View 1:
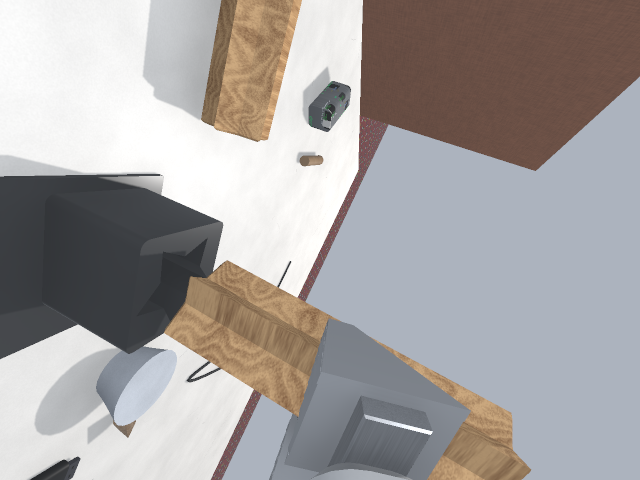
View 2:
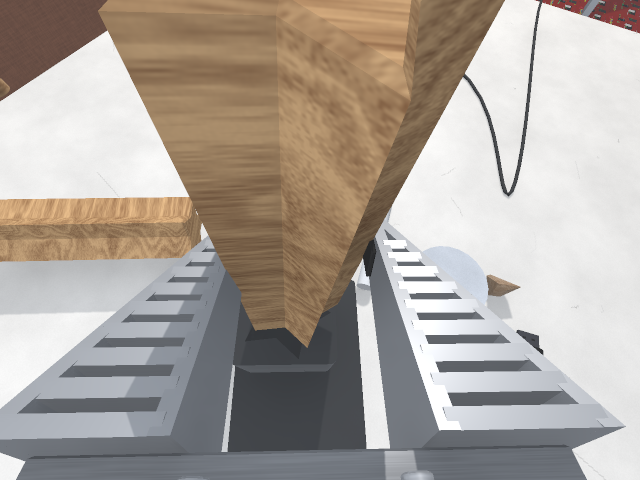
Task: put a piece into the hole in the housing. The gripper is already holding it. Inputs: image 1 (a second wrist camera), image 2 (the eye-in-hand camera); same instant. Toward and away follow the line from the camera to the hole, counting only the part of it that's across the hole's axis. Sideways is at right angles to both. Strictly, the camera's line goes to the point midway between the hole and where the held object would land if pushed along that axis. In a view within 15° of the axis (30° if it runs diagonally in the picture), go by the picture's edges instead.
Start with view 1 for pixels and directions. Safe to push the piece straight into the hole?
No. Swing the piece's tail end 3° toward the top of the picture, pivoting on its tip. Shift the piece 3.1 mm toward the top of the picture and 4.4 mm nearer to the camera. Then slide it straight in.
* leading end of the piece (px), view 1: [199, 298]
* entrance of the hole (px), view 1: [180, 281]
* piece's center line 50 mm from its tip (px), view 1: [287, 350]
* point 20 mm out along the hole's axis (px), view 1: [214, 299]
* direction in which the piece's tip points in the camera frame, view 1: [-0.88, -0.43, 0.20]
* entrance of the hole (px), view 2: [284, 312]
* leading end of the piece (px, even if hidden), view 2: [293, 304]
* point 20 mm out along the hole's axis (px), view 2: [282, 303]
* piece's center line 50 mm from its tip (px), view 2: [295, 269]
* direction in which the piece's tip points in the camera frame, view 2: [-0.09, 0.43, 0.90]
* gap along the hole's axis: 11.0 mm
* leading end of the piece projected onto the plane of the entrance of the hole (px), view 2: [294, 309]
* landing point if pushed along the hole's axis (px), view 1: [180, 289]
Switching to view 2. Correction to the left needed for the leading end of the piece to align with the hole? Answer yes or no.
yes
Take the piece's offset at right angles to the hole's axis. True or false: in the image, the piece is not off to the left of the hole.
True
